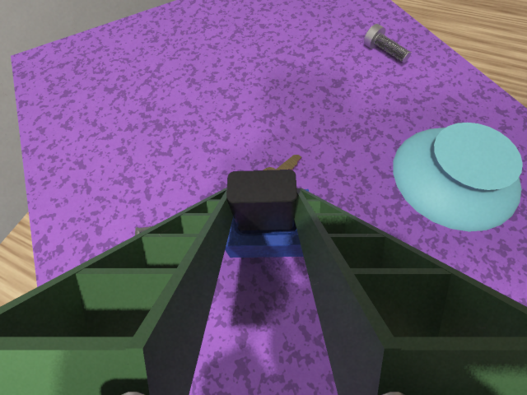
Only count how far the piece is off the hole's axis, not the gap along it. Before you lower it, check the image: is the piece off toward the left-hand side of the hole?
Yes
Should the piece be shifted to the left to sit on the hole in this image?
No
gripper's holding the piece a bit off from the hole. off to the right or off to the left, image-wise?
to the left
